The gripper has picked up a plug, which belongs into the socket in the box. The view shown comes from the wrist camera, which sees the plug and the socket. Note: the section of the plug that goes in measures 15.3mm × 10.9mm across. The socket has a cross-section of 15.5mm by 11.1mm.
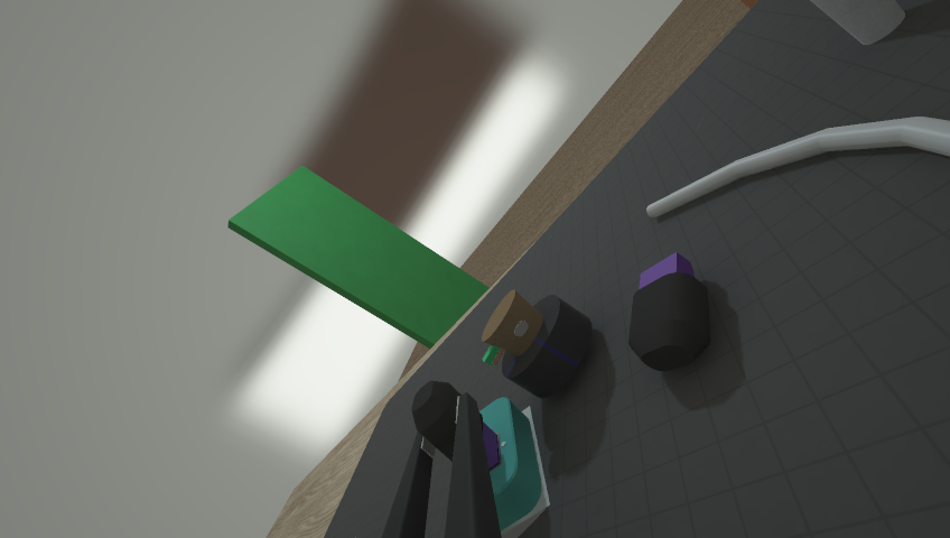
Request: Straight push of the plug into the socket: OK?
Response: Yes. It's lined up and straight, so guide it straight in.
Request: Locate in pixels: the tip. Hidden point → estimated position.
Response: (487, 455)
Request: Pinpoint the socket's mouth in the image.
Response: (487, 455)
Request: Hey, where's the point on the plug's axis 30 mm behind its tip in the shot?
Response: (435, 407)
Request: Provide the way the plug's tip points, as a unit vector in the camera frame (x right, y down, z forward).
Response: [0.66, 0.71, 0.24]
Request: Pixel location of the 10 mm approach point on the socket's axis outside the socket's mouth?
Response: (470, 440)
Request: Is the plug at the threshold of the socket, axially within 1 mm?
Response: Yes
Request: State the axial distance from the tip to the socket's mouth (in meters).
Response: 0.0001 m
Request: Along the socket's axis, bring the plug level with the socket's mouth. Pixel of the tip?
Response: (487, 455)
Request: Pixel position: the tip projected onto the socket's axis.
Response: (487, 455)
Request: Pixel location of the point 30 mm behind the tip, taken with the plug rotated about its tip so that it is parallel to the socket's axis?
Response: (435, 407)
